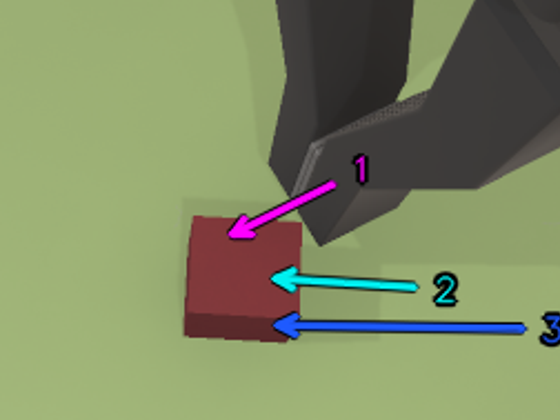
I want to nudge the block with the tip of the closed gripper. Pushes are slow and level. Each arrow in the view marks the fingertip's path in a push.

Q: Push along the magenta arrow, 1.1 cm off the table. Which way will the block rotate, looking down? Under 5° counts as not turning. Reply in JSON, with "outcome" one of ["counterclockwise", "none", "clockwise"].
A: {"outcome": "counterclockwise"}

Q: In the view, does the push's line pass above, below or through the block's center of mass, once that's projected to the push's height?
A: Above it

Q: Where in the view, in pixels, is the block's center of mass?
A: [240, 281]

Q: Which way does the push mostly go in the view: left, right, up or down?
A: left

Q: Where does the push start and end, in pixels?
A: From [332, 184] to [232, 234]
